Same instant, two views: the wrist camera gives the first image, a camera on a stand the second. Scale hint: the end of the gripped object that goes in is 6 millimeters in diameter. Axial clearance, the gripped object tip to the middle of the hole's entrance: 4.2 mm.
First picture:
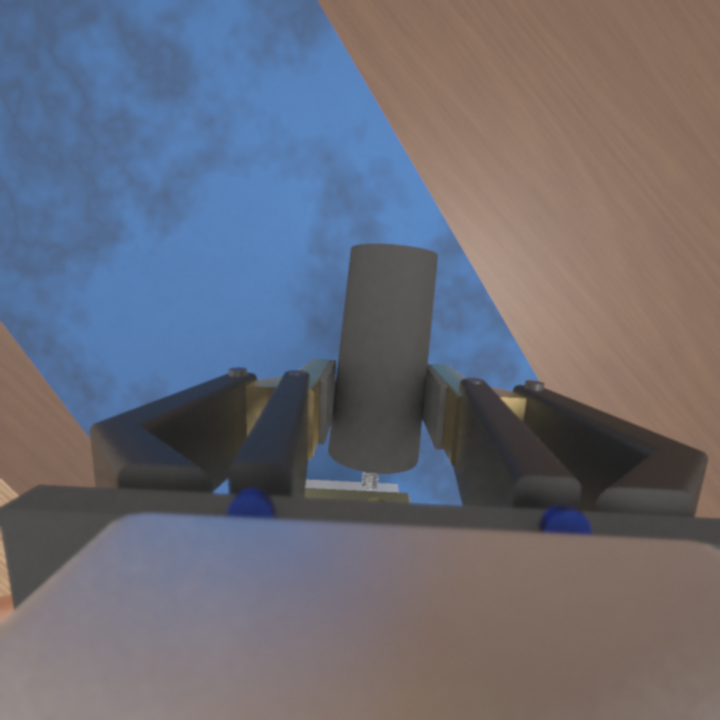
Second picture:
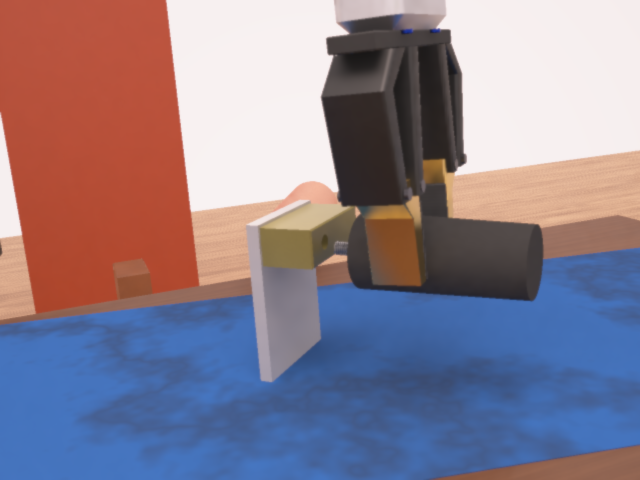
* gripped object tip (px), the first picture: (369, 486)
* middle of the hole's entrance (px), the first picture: (375, 502)
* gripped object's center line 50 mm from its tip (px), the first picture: (383, 349)
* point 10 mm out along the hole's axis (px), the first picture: (377, 475)
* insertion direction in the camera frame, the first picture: [-0.04, 0.99, 0.14]
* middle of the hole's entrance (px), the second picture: (324, 241)
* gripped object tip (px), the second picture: (336, 248)
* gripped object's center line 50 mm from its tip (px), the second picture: (451, 256)
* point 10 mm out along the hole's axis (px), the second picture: (346, 243)
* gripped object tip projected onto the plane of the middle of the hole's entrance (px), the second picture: (327, 247)
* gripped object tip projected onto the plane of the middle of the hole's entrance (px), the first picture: (369, 497)
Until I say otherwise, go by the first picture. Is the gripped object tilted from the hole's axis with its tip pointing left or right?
left
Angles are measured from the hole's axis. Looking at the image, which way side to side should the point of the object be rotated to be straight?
Right
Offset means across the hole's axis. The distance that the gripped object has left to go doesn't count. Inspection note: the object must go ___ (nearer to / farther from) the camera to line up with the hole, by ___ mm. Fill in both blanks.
Nearer to, 3.1 mm
